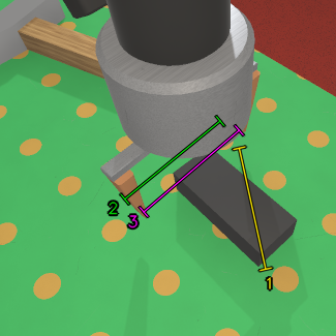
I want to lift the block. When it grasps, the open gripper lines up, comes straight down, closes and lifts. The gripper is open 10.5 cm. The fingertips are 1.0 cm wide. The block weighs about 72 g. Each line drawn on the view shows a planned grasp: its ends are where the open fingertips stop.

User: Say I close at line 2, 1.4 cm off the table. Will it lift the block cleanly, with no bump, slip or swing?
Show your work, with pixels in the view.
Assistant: Open fingertips: (124, 199) and (220, 121)
Way in: clear.
Between the pads: nothing. They close 1.0 cm to the side of it.
Answer: No.
